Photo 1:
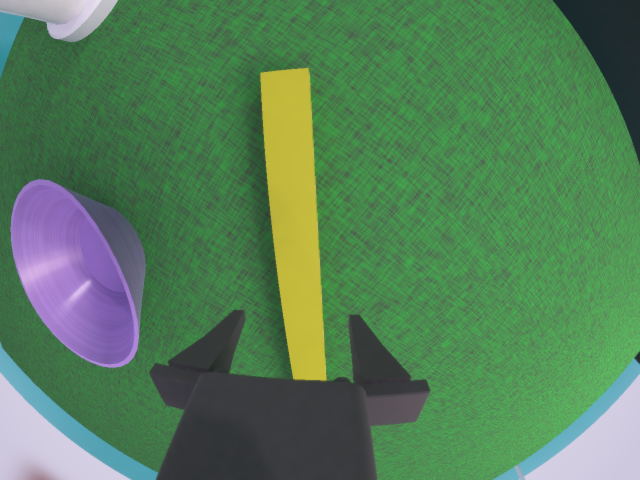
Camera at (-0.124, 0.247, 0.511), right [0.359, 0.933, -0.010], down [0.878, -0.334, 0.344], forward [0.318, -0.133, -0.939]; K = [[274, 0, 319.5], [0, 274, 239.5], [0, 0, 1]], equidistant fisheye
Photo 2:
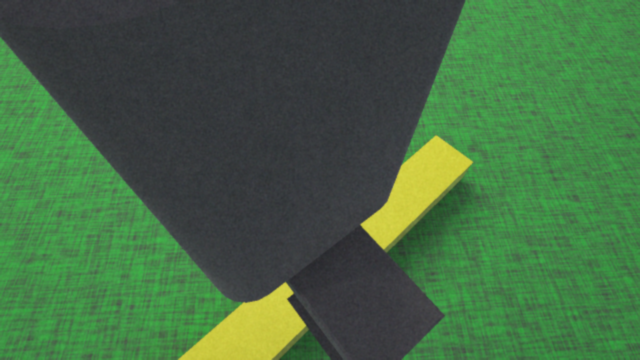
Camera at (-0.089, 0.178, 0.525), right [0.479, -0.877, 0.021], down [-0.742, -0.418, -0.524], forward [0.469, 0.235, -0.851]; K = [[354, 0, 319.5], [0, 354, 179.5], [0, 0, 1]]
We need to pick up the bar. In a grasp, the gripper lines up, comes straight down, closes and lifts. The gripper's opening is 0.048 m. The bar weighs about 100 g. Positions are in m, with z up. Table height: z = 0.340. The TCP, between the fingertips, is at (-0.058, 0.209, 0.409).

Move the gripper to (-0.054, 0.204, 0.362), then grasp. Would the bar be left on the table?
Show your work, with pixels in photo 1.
Open fingertips: (260, 277) and (337, 280)
Their height above the table: 0.022 m
Way in: clear.
Between the pads: nothing. They close 0.004 m short of it.
Answer: Yes
